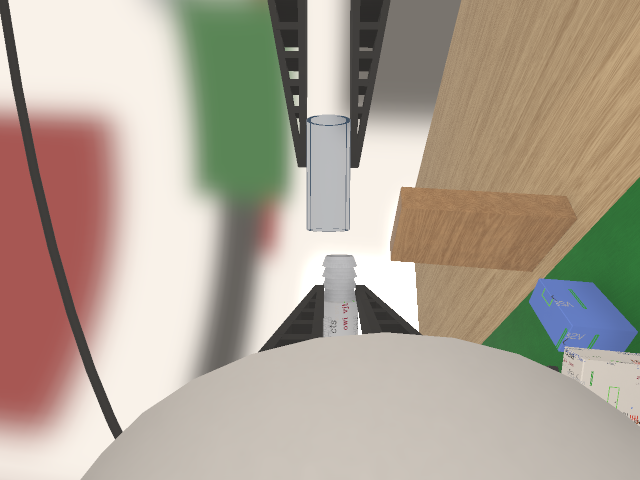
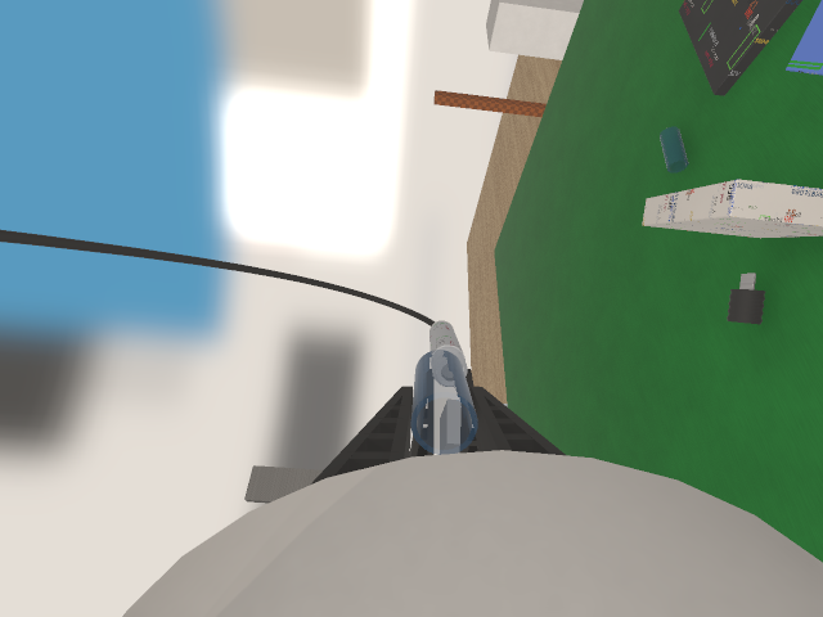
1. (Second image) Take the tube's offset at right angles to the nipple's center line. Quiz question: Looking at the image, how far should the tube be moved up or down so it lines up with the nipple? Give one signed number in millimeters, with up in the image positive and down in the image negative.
-3 mm
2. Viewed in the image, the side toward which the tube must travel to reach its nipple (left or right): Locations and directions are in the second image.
Right
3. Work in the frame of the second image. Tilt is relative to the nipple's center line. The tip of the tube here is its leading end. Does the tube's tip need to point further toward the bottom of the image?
Yes
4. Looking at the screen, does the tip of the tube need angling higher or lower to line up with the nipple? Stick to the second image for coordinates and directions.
Lower
